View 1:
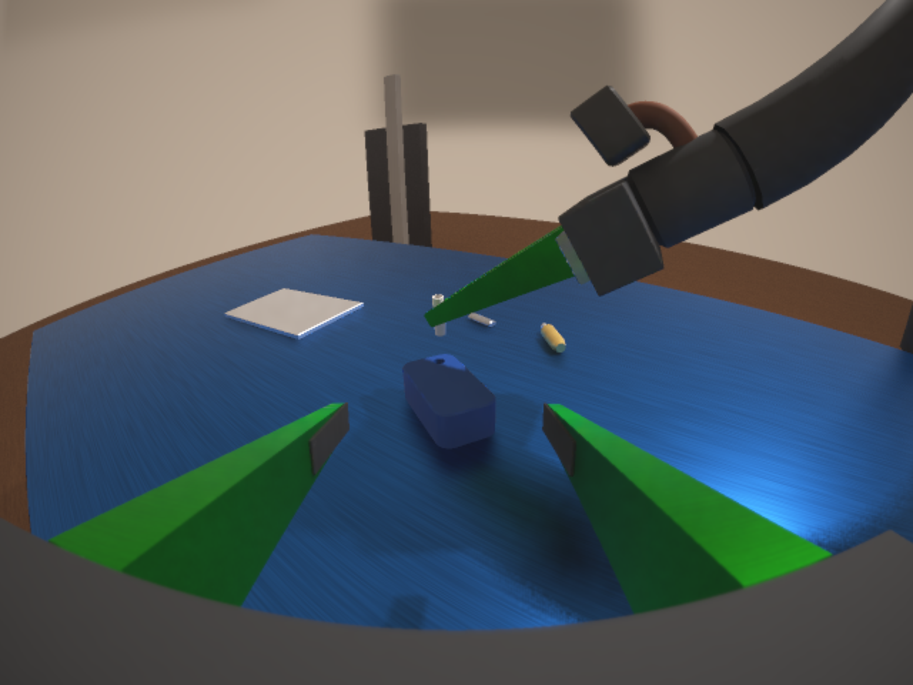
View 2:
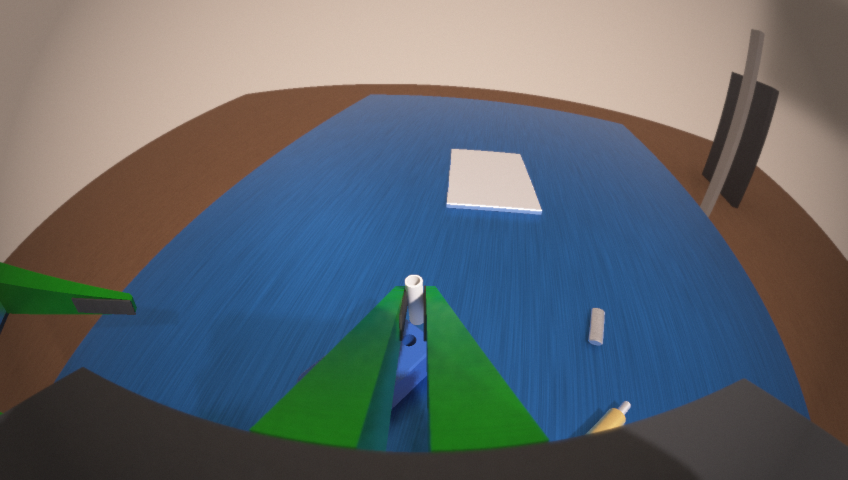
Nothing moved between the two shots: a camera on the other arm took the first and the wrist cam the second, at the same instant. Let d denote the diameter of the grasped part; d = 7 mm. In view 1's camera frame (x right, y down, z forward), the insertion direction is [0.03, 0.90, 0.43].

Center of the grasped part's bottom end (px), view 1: (440, 333)
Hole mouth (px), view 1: (439, 361)
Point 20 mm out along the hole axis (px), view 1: (437, 332)
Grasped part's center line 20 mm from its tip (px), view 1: (438, 303)
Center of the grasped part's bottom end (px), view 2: (417, 318)
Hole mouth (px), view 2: (409, 340)
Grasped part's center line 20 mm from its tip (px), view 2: (414, 288)
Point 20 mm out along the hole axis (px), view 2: (407, 315)
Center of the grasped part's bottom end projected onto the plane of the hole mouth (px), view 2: (417, 339)
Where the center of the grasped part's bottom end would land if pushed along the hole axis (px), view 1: (441, 358)

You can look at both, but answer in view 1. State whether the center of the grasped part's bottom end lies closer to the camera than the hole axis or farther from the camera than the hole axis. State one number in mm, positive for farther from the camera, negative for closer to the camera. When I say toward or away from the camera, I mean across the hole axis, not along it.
+4.0

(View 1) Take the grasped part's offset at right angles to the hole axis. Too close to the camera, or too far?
Too far.

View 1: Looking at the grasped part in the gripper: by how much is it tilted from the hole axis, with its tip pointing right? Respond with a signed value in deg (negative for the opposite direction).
+1.5
